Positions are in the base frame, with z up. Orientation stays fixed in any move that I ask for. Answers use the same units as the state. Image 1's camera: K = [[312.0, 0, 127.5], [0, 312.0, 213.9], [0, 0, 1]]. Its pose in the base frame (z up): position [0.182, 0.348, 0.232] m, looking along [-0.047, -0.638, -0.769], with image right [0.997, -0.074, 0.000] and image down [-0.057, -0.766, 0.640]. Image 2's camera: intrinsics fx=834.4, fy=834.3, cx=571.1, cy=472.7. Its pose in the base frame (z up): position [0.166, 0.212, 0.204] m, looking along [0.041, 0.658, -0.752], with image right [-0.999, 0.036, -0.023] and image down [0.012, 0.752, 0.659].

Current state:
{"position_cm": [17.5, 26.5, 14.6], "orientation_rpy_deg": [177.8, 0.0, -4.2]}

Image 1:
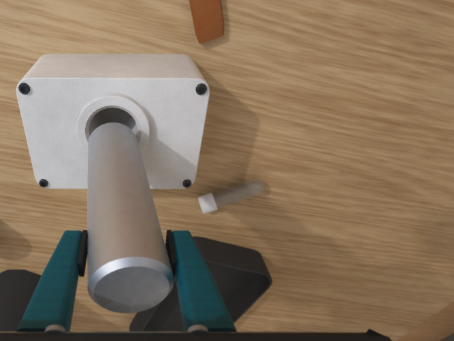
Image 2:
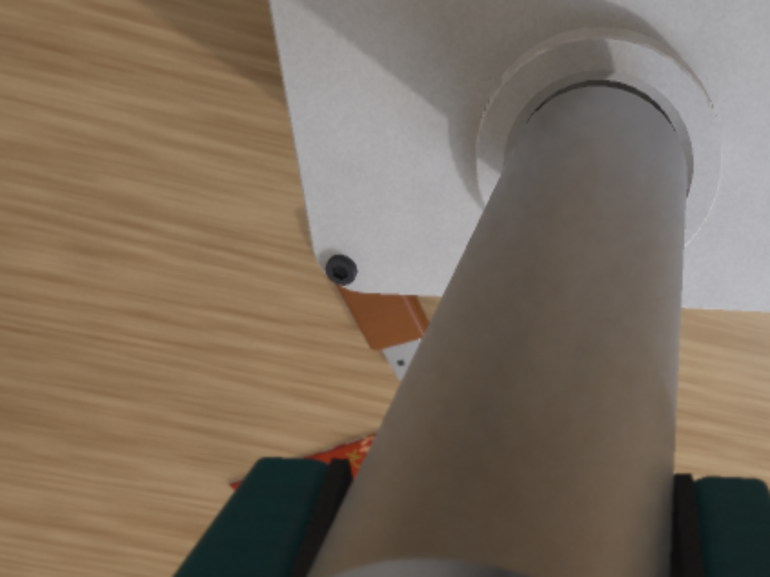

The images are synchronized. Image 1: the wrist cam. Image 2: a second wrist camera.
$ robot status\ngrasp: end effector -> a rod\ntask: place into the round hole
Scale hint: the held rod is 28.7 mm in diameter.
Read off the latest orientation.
[177.8, 0.0, -4.2]
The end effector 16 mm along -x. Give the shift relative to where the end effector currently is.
[-1.6, 0.0, 0.0]
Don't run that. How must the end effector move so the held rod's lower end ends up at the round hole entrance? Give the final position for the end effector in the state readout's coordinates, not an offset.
[17.5, 26.8, 13.7]
